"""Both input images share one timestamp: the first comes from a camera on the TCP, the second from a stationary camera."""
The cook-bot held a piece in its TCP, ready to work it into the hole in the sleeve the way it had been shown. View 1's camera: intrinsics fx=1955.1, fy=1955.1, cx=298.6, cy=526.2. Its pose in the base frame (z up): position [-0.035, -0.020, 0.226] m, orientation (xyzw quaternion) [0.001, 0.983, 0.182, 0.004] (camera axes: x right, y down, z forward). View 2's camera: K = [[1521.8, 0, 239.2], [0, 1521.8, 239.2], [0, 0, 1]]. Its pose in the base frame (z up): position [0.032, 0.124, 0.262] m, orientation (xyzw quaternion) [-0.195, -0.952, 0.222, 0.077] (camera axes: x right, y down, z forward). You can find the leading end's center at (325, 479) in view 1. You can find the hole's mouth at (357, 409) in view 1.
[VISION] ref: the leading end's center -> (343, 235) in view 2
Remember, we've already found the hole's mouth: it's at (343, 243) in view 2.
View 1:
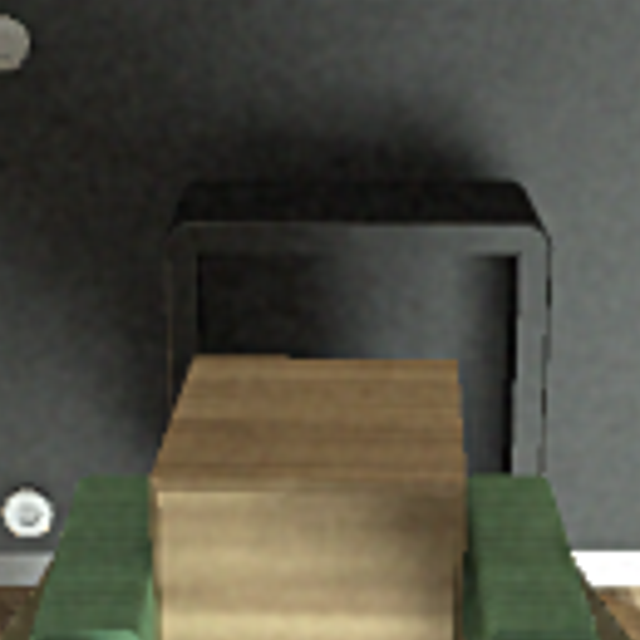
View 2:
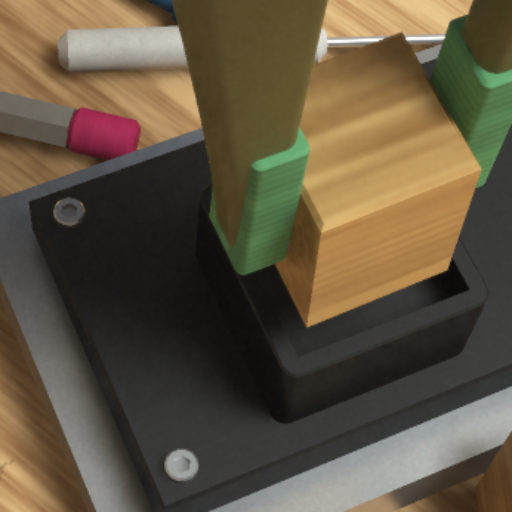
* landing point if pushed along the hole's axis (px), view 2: (335, 267)
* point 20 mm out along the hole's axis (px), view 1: (361, 479)

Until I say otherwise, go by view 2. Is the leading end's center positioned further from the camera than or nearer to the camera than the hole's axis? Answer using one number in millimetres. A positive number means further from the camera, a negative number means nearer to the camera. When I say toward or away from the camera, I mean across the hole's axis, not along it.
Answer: -4

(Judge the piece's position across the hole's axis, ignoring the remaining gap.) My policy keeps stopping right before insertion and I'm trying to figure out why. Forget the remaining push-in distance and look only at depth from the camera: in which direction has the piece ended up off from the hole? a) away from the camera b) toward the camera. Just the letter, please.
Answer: b
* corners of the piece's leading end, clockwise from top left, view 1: (203, 362), (448, 365), (442, 592), (208, 587)
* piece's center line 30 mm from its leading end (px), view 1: (308, 612)

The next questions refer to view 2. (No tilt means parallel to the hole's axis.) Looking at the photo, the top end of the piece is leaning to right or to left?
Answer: left

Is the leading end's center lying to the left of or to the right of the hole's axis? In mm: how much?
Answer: 0 mm
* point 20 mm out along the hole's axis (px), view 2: (359, 181)
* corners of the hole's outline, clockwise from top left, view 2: (219, 197), (385, 137), (470, 289), (297, 357)

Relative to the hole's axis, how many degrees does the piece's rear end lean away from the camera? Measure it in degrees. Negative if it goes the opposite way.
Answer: -2

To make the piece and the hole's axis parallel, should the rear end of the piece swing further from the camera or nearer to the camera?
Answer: further
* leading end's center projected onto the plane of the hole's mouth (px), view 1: (325, 441)

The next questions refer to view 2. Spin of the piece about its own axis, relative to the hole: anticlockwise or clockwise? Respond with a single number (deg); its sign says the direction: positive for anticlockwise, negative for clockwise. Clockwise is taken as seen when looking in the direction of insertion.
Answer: 0

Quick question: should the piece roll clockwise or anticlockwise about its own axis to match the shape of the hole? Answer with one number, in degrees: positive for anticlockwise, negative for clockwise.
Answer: 0

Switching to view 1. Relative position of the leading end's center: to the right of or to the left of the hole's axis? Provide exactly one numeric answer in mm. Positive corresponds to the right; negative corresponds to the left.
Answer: -3

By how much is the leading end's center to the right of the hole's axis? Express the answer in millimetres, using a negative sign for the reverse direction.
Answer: -3
